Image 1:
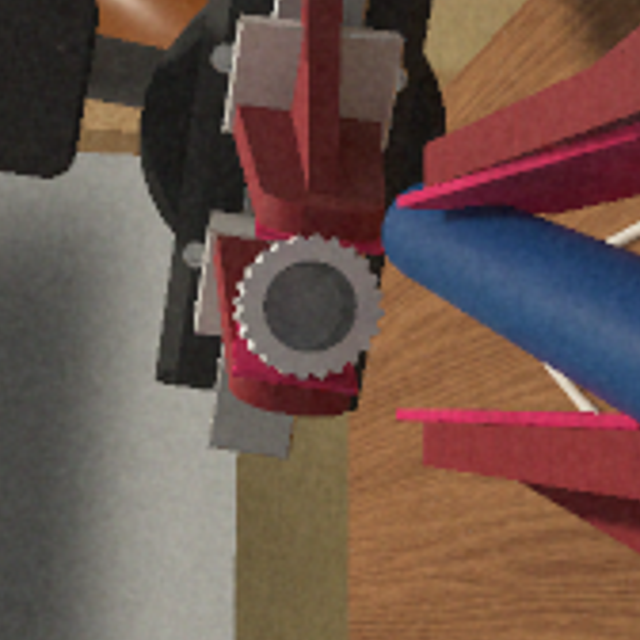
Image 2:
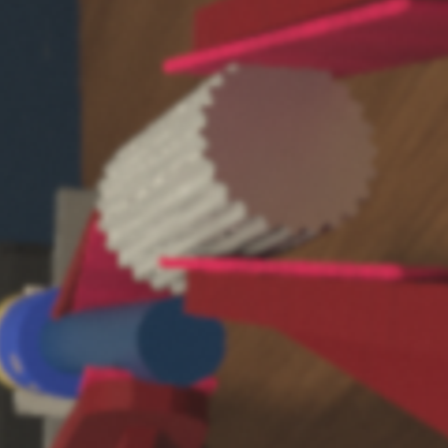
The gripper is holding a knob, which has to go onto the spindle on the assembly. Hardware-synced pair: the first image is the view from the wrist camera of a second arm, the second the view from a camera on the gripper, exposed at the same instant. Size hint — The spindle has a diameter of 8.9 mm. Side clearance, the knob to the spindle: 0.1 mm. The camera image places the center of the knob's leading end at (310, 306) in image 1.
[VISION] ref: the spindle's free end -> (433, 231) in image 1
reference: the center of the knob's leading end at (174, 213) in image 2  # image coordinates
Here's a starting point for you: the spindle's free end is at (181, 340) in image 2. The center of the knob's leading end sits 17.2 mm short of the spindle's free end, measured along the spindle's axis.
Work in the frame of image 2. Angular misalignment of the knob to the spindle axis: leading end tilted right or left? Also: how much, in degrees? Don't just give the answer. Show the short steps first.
Leading end at (174, 213)
10 mm back along its center line: (226, 180)
If it were straight, that would be at (205, 202)
The difference has a component of 23.5 px right
At about 12.36 px/mm, that's 23.5 / 12.36 = 1.9 mm
Its back end leans asin(1.9 / 10) = 11° that way, so its leading end points left
Answer: 11 degrees left
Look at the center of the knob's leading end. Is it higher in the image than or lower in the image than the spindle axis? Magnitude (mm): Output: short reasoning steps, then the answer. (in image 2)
Leading end at (174, 213), spindle at (181, 340)
Gap along the axis ≈ 17.2 mm
Pushed straight on, it lands at (130, 229)
Its miss has a component of 111.4 px toward the top of the picture
Scale that way ≈ 10.07 px/mm
Offset = 111.4 / 10.07 = 11.1 mm
Answer: 11.1 mm higher
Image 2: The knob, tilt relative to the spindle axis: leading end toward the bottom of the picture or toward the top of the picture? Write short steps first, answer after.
Leading end at (174, 213)
10 mm back along its center line: (226, 180)
If it were straight, that would be at (205, 202)
The difference has a component of 22.1 px toward the top of the picture
At about 12.25 px/mm, that's 22.1 / 12.25 = 1.8 mm
Its back end leans asin(1.8 / 10) = 10° that way, so its leading end points toward the bottom of the picture
Answer: down
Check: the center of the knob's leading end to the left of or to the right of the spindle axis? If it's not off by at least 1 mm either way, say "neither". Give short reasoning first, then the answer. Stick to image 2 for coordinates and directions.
Leading end at (174, 213), spindle at (181, 340)
Gap along the axis ≈ 17.2 mm
Pushed straight on, it lands at (130, 229)
Its miss has a component of 48.1 px left
Scale that way ≈ 10.08 px/mm
Offset = 48.1 / 10.08 = 4.8 mm
Answer: left
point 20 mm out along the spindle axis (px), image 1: (371, 200)
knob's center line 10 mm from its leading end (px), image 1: (303, 307)
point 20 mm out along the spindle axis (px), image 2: (242, 339)
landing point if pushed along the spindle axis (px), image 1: (354, 346)
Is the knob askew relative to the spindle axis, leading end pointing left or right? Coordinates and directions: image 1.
left
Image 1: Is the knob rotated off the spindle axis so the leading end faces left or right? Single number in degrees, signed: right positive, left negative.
-9
